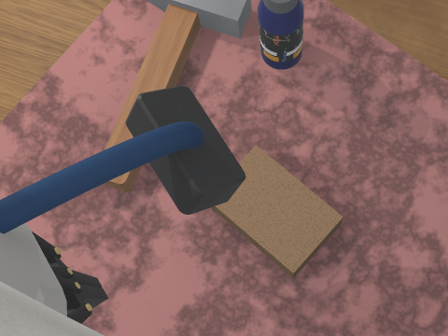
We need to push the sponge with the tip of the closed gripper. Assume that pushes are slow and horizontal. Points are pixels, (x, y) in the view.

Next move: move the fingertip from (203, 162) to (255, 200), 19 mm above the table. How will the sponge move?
It slides along with almost no turn.

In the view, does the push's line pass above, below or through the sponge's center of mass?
Through it

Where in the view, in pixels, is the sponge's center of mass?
(274, 211)
